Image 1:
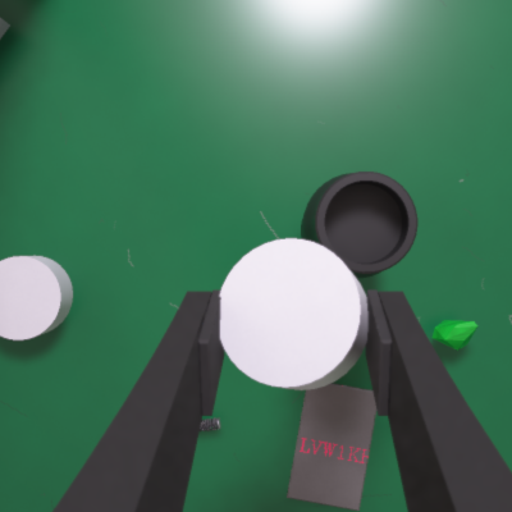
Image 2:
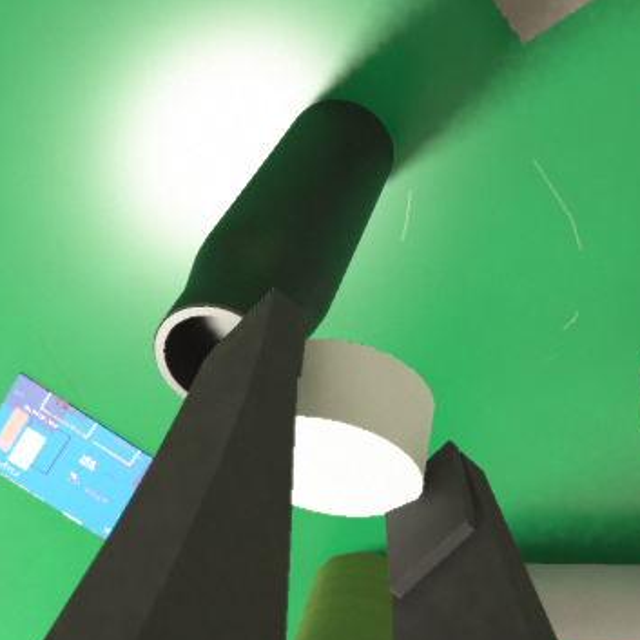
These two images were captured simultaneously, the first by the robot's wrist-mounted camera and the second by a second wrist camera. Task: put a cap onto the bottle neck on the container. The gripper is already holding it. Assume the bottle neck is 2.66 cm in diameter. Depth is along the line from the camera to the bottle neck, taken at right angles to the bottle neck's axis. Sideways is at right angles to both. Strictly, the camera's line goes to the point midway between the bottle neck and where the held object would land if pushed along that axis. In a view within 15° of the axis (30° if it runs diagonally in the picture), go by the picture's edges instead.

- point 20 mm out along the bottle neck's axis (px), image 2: (178, 426)
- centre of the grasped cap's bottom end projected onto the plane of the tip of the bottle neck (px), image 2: (357, 353)
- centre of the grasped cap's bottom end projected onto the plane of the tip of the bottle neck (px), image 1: (302, 314)
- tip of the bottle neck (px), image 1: (366, 222)
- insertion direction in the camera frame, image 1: [0.00, 0.06, 1.00]
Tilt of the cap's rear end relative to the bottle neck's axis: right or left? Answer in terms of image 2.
right
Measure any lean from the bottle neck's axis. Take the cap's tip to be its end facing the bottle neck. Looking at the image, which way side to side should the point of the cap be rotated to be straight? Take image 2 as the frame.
Right
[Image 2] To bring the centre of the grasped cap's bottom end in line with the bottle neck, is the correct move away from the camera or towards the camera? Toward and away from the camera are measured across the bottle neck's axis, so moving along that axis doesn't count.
away
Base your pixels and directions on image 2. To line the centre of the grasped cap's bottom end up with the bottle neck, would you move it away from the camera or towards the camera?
away
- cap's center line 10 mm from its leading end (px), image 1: (292, 314)
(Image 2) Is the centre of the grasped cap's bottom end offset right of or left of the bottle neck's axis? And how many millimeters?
23.6 mm right
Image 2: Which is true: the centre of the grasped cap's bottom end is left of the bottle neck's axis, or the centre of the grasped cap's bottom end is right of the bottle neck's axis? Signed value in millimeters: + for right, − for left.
23.6
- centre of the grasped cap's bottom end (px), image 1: (302, 320)
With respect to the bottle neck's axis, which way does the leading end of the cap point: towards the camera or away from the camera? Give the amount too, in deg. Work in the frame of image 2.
17.9 deg towards
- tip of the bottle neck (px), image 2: (215, 362)
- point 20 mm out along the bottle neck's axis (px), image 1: (375, 219)
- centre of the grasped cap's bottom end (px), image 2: (342, 392)
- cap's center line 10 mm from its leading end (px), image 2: (331, 442)
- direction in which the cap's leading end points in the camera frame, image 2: [0.18, -0.74, 0.64]
